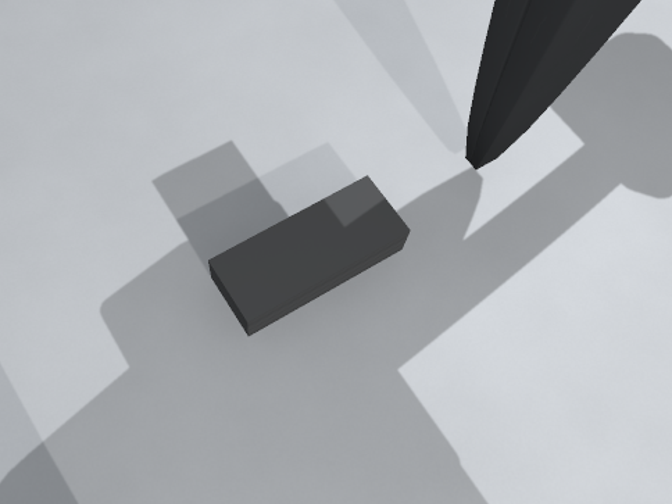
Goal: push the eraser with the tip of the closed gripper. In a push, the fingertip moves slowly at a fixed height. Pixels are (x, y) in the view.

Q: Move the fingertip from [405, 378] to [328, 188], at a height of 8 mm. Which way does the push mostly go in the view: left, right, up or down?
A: up

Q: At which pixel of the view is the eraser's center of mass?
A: [308, 254]

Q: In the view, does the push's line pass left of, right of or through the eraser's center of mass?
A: Right of it

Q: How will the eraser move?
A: It slides, and turns counterclockwise by about 45° (seen from above).
